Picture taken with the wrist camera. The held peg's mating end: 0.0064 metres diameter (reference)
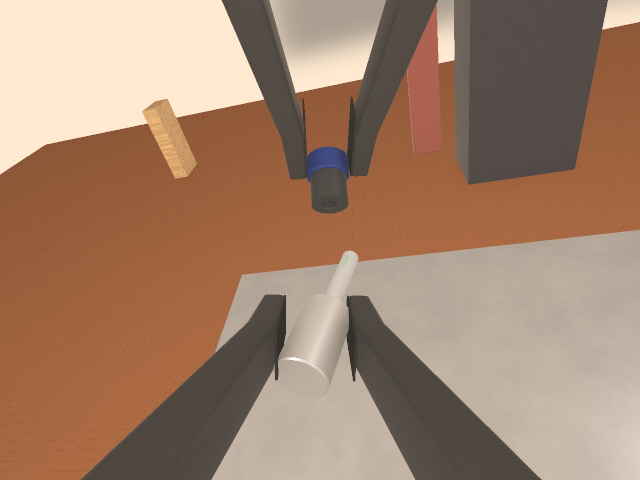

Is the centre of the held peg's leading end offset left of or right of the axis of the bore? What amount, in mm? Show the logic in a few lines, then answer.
Tip at [350, 256], bore at [329, 204]
Gap along the axis ≈ 24.7 mm
Pushed straight in, it lands at [346, 202]
Its miss has a component of 16.3 px right
Scale that way ≈ 2.35 px/mm
Offset = 16.3 / 2.35 = 6.9 mm
=> right, 6.9 mm
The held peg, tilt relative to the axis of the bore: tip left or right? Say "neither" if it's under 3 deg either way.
right
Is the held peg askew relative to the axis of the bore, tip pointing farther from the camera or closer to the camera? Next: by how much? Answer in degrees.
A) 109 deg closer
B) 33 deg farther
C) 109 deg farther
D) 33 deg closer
B
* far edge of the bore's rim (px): [330, 208]
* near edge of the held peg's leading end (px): [351, 250]
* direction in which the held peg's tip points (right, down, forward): [0.30, -0.54, 0.78]
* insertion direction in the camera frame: [-0.05, -0.92, 0.40]
